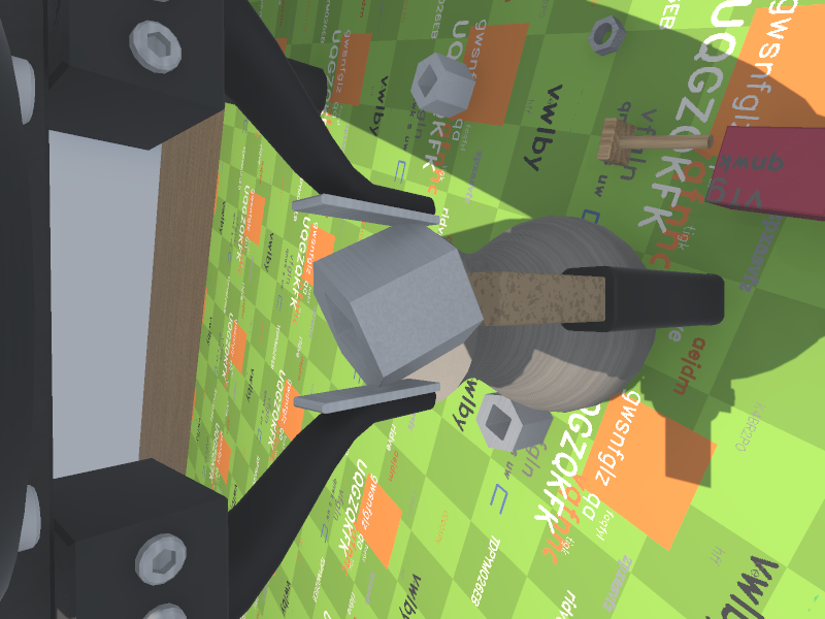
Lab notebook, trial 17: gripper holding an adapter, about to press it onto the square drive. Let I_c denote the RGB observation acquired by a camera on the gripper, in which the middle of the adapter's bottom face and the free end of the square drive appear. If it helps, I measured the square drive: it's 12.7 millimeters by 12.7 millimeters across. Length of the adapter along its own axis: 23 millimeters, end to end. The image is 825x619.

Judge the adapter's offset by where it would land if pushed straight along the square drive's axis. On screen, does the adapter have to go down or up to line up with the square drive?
Down
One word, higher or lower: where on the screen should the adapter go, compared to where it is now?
lower
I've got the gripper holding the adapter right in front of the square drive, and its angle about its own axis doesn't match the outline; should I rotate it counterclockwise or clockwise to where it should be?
Rotate it 31° counterclockwise.
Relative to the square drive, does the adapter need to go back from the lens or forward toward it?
Back from the lens, 2 mm.
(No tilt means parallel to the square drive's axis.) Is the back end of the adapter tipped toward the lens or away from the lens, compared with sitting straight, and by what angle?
Away from the lens, 15°
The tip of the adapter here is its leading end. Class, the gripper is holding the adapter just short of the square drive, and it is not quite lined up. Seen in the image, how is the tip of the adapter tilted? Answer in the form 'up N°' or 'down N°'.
up 27°
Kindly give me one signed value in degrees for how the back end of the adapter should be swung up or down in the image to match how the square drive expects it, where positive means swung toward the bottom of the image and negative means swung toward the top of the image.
-27°
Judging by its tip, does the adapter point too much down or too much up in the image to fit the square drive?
up
